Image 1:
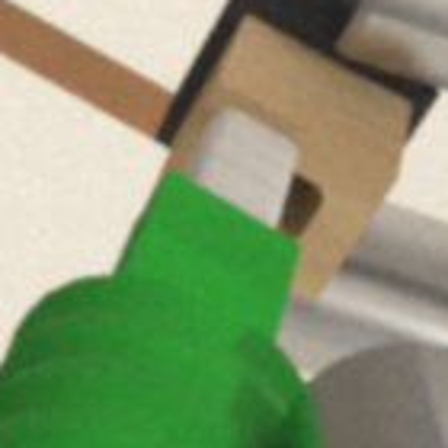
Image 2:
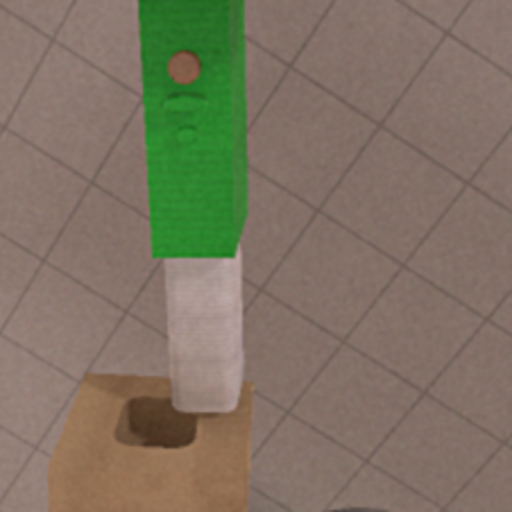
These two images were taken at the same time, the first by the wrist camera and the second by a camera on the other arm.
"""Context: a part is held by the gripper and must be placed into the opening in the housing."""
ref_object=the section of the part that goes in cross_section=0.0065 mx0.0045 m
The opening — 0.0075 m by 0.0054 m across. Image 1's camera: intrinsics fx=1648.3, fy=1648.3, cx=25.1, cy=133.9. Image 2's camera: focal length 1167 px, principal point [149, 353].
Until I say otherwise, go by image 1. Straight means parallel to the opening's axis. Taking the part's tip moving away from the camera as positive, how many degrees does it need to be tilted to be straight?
3°

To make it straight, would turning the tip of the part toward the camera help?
No

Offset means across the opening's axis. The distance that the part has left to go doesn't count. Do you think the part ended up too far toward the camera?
Yes

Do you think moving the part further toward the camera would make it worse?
Yes

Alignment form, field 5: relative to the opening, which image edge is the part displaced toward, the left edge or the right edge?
Left edge

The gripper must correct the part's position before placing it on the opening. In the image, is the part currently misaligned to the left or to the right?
To the left

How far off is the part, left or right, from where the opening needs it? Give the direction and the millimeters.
2.4 mm left
